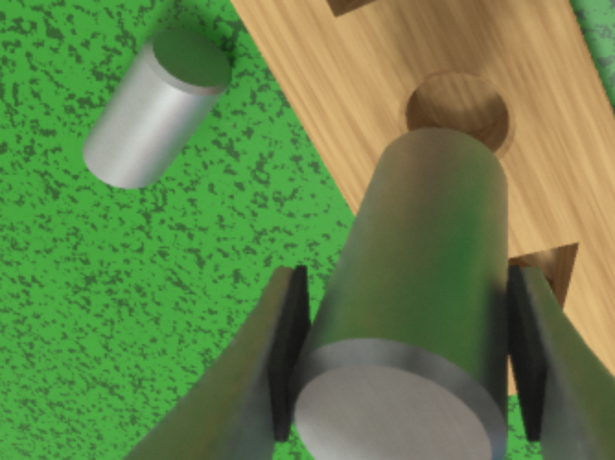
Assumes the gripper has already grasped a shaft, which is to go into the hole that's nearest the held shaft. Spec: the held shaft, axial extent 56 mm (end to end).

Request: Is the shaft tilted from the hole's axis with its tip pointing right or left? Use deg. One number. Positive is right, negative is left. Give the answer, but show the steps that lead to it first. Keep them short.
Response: Tip at [441, 180]
50 mm back along its center line: [398, 396]
If it were straight, that would be at [398, 396]
The difference has a component of 0.0 px left
At about 7.17 px/mm, that's 0.0 / 7.17 = 0.0 mm
Its back end leans asin(0.0 / 50) = 0° that way
=> 0

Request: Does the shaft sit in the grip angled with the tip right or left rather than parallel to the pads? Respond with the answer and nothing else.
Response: Right

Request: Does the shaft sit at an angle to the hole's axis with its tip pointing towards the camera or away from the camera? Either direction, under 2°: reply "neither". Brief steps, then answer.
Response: If it were straight, the shaft would be seen about 37° from end-on
It's seen about 37° from end-on
Its back end leans 37 - 37 = 0°
=> neither

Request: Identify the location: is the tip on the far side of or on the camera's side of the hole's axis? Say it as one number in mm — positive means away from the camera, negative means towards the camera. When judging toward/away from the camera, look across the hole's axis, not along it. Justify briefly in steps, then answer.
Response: Tip at [441, 180], hole at [455, 123]
Gap along the axis ≈ 37.1 mm
Pushed straight in, it lands at [456, 104]
Its miss has a component of 18.8 px towards the camera
Scale that way ≈ 2.94 px/mm
Offset = 18.8 / 2.94 = 6.4 mm
=> -6.4

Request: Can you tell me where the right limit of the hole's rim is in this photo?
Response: [508, 134]

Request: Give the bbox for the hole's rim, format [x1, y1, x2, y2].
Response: [404, 75, 509, 168]

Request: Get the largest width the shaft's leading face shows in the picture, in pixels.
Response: 115

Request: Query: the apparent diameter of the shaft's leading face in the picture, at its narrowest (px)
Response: 94
